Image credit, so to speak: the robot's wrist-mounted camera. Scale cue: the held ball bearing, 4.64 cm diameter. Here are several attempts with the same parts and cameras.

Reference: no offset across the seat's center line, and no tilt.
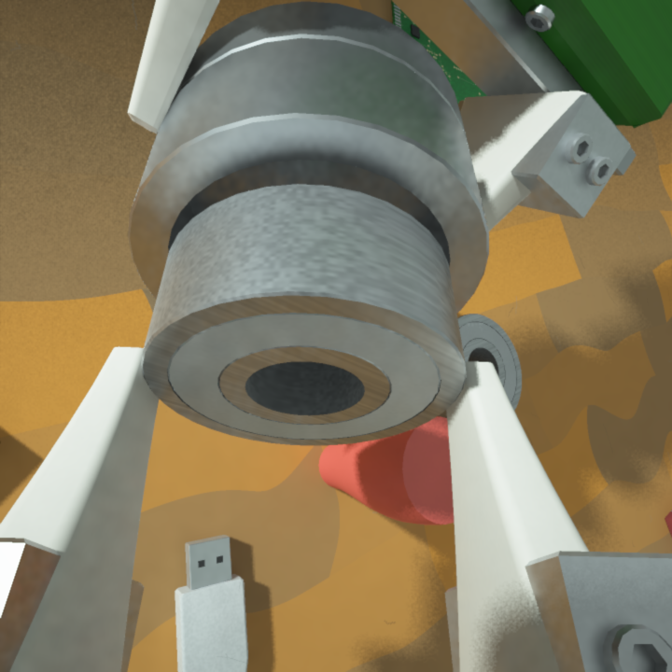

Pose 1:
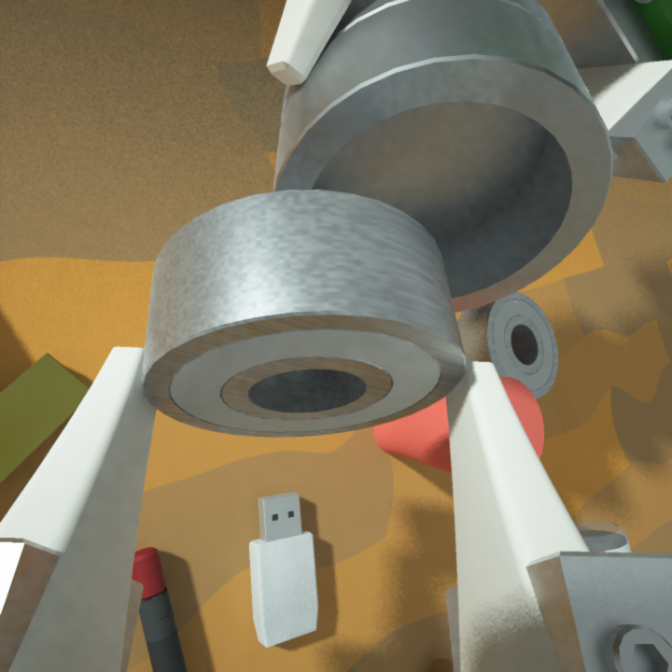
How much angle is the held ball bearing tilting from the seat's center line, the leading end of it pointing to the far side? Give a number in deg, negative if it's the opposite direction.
-6

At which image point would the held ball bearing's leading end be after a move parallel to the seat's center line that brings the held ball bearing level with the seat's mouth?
(305, 221)

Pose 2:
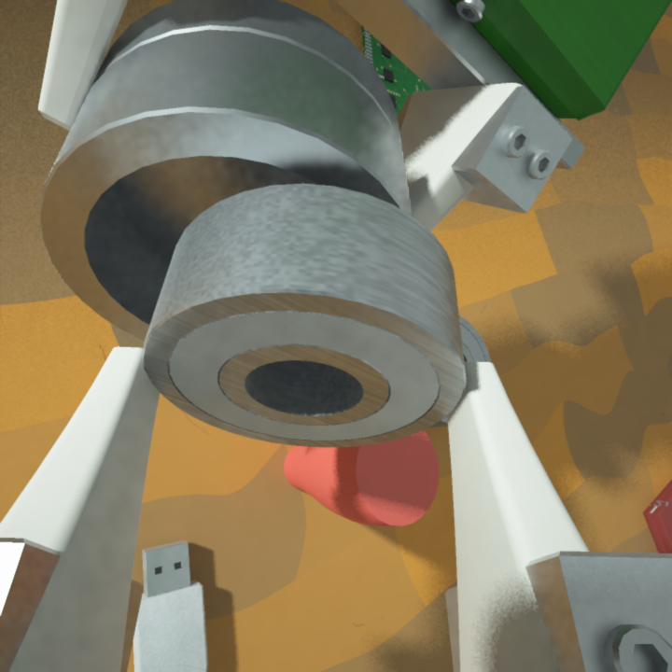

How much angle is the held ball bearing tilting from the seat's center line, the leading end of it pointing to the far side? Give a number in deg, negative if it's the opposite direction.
0

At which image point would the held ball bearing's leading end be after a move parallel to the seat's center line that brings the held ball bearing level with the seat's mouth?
(313, 285)

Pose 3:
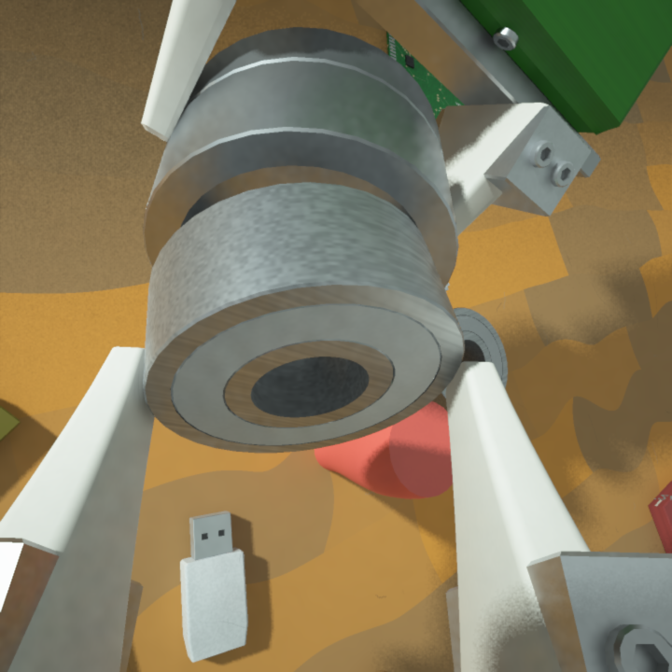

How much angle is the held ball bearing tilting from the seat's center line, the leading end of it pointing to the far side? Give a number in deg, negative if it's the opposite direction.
3

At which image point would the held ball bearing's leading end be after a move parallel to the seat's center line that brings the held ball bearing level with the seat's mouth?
(298, 243)

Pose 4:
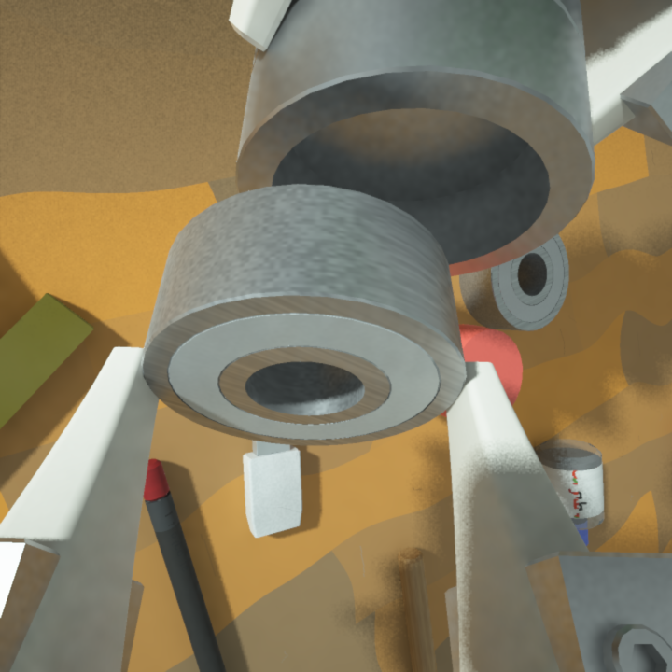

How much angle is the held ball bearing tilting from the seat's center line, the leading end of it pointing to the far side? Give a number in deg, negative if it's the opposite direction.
16

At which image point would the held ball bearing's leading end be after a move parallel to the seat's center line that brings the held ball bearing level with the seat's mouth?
(319, 203)

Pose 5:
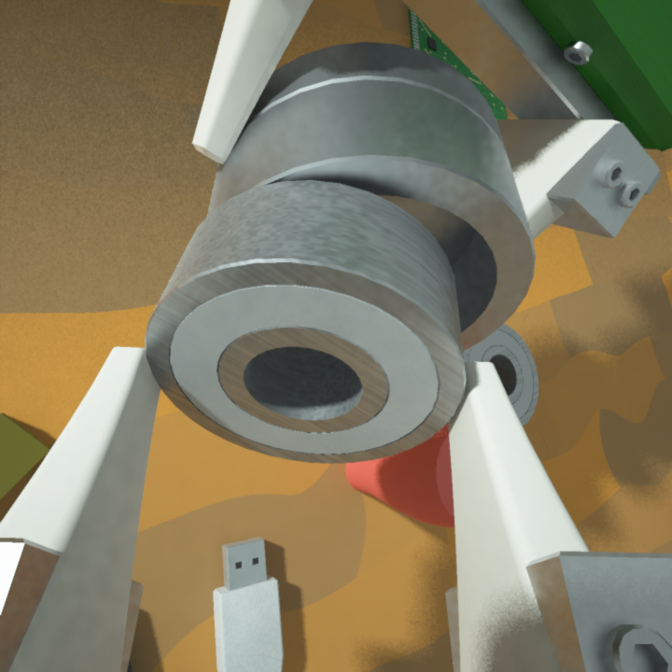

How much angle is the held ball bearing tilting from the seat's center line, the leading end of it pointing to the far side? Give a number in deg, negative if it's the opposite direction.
10

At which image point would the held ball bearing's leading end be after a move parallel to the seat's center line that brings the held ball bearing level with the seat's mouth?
(318, 284)

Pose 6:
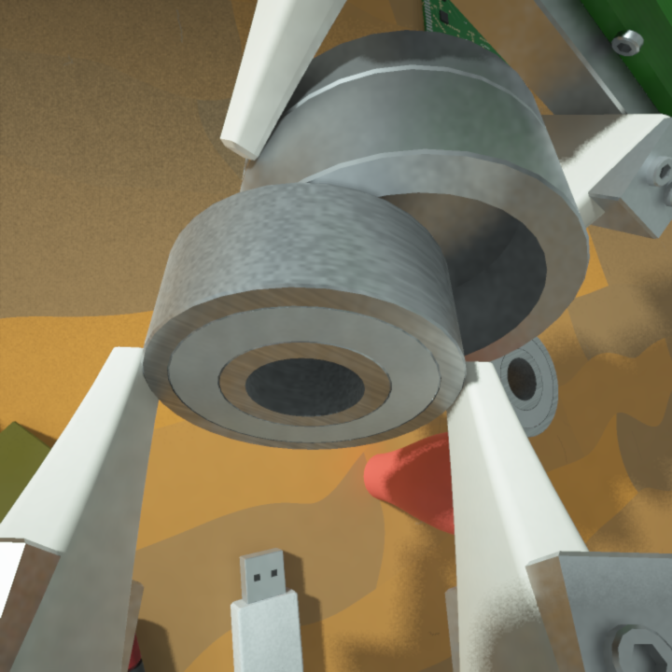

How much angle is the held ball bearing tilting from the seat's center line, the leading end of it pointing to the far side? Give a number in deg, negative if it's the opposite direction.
2

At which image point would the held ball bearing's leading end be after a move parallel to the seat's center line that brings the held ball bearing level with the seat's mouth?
(309, 293)

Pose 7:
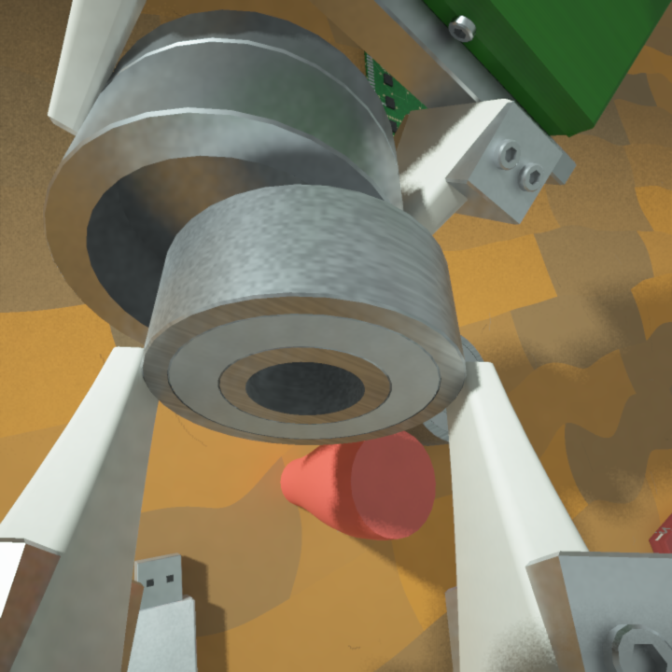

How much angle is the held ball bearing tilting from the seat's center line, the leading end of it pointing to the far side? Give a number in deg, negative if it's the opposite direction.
-3

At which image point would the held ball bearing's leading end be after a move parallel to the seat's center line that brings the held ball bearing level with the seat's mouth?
(308, 281)
